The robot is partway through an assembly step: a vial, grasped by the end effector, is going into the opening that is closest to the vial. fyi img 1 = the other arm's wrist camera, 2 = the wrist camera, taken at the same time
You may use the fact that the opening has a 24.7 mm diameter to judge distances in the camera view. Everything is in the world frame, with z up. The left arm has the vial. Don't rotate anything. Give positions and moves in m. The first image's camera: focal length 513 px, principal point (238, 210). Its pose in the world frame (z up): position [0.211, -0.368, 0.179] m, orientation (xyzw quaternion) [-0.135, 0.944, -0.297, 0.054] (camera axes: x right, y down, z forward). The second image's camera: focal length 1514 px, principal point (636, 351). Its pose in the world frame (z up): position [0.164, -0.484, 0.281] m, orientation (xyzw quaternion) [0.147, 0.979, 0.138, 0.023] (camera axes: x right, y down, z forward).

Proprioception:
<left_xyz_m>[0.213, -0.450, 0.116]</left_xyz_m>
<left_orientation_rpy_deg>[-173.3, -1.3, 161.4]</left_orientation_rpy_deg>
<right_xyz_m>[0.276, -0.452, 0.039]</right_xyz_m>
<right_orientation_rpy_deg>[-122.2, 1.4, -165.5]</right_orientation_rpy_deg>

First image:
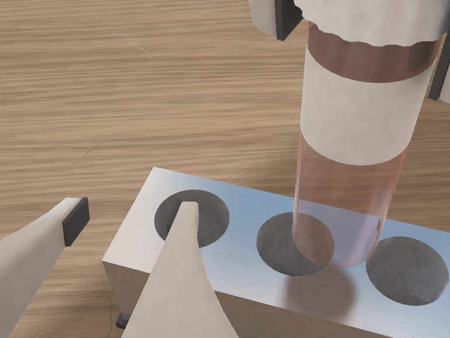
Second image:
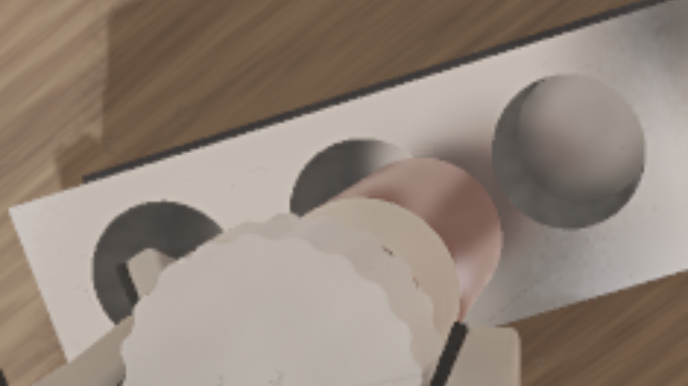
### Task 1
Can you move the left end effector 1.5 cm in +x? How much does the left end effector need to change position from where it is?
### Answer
[0.015, 0.000, 0.000]
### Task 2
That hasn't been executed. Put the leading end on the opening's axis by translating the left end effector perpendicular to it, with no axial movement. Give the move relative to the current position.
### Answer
[0.011, -0.005, 0.000]
